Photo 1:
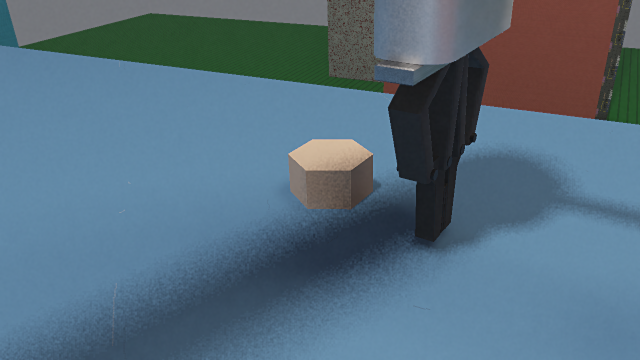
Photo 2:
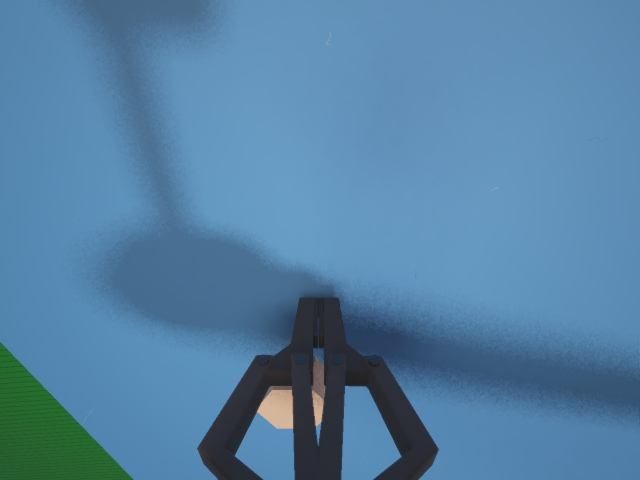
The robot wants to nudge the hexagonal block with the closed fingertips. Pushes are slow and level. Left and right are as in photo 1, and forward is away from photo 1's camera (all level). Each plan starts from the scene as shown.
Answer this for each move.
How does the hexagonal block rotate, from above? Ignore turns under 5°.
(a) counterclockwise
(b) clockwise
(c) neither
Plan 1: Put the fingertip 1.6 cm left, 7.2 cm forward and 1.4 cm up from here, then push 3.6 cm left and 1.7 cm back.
a
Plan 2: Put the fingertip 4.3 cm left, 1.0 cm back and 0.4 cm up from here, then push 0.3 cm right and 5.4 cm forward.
a
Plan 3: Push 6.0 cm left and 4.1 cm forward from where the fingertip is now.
b
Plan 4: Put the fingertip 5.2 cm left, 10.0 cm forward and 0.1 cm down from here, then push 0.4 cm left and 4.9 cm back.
a
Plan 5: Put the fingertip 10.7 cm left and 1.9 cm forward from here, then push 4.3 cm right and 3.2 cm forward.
b
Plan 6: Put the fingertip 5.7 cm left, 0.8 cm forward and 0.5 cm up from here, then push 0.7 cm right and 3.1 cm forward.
c
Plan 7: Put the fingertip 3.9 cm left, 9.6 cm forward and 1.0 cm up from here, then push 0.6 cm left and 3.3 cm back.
c
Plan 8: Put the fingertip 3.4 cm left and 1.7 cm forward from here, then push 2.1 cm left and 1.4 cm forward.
b
